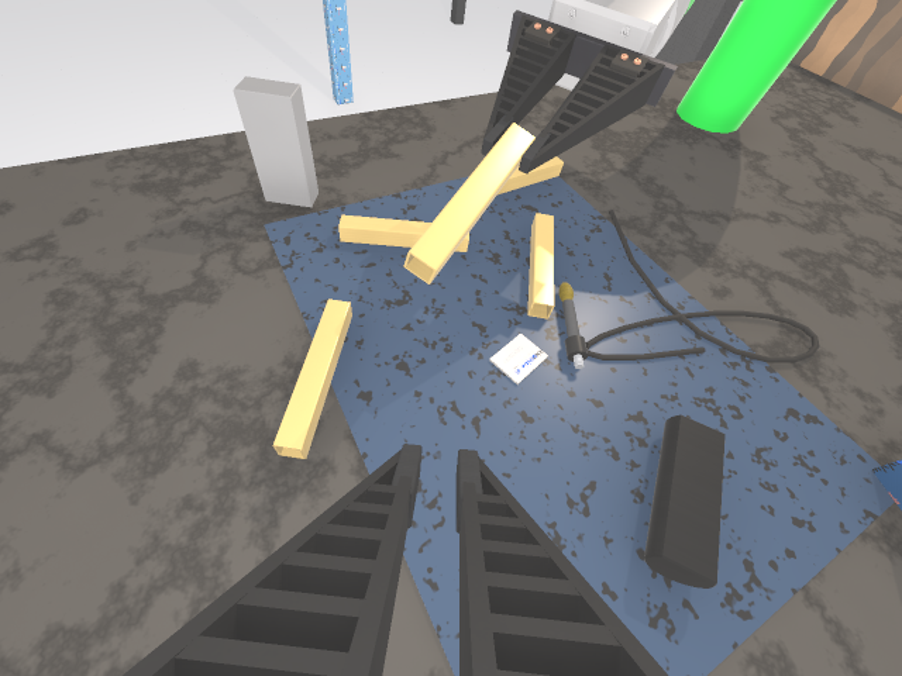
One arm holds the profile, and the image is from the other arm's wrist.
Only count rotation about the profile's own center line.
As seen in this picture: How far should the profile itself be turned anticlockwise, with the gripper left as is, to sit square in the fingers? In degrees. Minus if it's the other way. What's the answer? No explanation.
14
